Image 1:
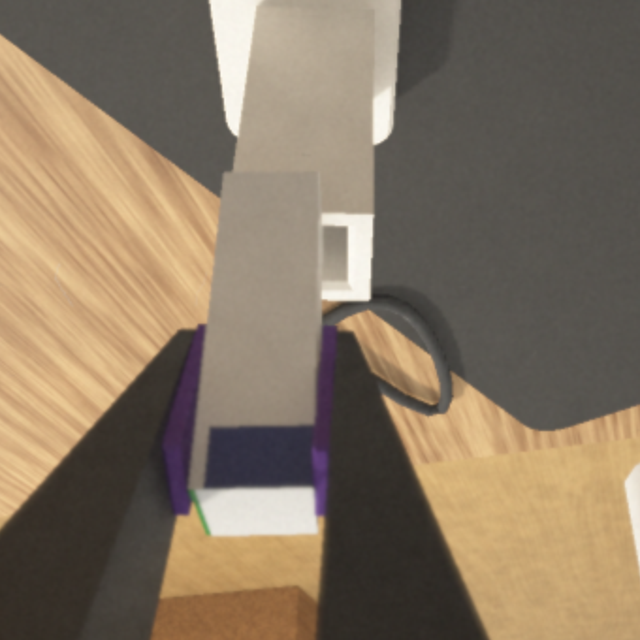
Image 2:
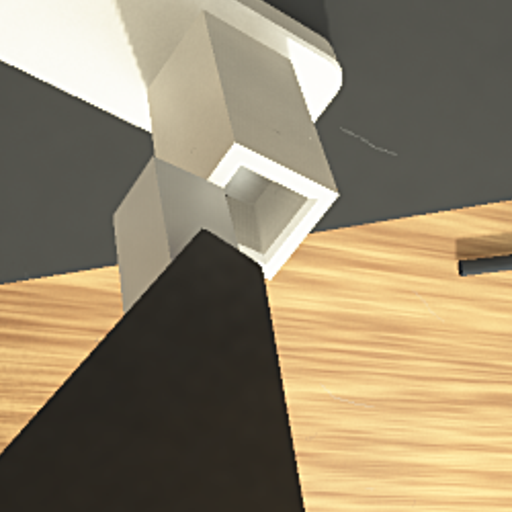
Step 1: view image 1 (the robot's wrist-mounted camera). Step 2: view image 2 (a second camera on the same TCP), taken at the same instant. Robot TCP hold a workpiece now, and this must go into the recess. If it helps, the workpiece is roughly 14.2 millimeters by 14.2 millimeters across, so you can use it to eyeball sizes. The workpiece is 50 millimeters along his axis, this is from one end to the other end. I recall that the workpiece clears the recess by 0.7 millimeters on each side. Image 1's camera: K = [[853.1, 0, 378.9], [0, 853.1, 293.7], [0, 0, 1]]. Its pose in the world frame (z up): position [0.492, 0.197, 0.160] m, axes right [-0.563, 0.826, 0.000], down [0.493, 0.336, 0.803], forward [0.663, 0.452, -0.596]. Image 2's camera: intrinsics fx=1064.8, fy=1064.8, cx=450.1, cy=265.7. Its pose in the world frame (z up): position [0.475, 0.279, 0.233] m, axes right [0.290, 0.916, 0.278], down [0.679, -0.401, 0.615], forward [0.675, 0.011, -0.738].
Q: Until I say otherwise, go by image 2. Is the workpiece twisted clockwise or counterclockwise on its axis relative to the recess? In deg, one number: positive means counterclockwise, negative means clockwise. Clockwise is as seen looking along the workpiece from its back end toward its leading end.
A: 1

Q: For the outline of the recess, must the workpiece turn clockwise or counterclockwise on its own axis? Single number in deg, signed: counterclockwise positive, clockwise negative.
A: -1

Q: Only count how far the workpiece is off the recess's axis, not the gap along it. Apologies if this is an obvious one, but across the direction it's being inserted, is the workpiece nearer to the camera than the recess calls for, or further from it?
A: nearer

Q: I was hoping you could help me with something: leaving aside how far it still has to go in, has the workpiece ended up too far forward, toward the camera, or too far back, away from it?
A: forward
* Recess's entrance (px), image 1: [302, 258]
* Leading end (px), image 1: [275, 204]
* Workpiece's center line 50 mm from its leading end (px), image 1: [257, 510]
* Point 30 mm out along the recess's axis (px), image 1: [292, 412]
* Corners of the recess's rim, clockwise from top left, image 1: [254, 228], [348, 230], [347, 287], [261, 285]
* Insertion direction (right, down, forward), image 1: [0.00, -0.80, 0.60]
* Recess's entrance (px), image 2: [253, 214]
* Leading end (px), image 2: [168, 201]
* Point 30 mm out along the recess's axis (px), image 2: [278, 317]
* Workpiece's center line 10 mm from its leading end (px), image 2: [174, 233]
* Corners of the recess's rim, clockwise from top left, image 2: [241, 168], [310, 201], [264, 258], [196, 228]
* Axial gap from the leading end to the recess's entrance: 2.4 mm
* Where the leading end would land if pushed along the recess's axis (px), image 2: [167, 194]
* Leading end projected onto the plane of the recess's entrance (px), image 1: [276, 192]

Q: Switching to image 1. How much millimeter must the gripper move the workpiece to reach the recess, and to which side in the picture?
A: 5.2 mm to the right

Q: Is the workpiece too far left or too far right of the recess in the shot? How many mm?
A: Left, 5.2 mm
